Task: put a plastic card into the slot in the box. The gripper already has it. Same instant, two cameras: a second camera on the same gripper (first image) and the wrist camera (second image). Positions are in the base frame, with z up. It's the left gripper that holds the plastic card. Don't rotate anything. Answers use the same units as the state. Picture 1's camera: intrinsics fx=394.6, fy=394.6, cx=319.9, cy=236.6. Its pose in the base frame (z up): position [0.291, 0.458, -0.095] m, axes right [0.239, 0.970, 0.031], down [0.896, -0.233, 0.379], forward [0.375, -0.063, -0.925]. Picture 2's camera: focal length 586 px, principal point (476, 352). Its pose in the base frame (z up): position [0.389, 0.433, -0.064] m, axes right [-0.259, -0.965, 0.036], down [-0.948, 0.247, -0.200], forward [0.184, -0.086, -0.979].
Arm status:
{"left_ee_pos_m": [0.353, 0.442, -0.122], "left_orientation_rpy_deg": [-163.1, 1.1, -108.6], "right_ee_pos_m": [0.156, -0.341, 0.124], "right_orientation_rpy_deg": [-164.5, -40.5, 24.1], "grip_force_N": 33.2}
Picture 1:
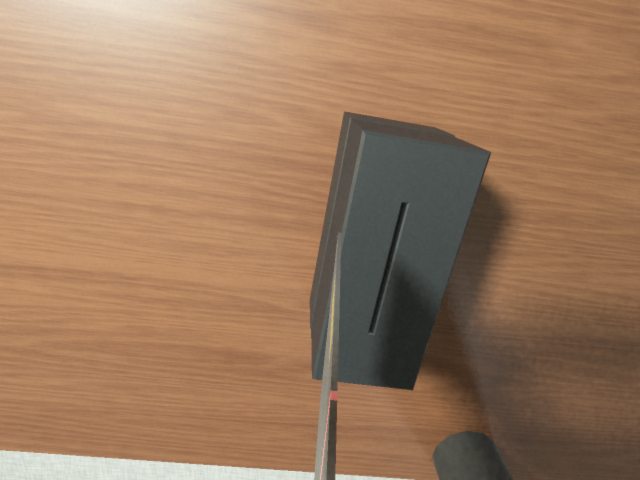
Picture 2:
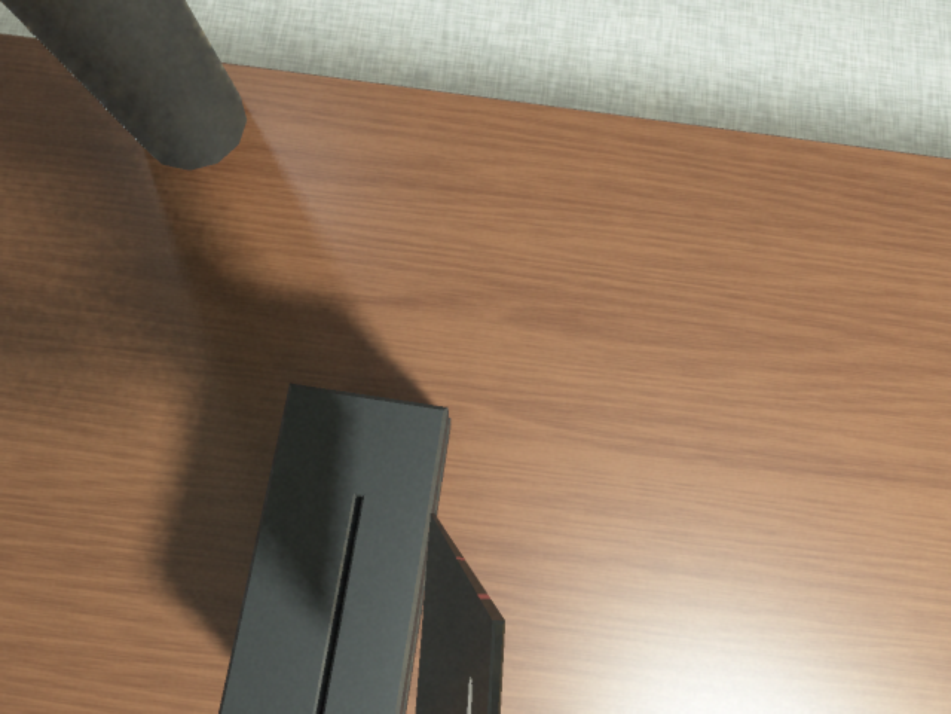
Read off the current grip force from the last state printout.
33.2 N
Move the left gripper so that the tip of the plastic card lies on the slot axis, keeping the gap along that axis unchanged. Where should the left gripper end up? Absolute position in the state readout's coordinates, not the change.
[0.361, 0.464, -0.122]
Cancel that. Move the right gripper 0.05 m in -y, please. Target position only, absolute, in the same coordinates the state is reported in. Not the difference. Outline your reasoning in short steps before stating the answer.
Now at [0.156, -0.341, 0.124]
Move by [0.000, -0.050, 0.000]
x: 0.156 + 0.000 = 0.156
y: -0.341 - 0.050 = -0.391
z: 0.124 + 0.000 = 0.124
Answer: [0.156, -0.391, 0.124]
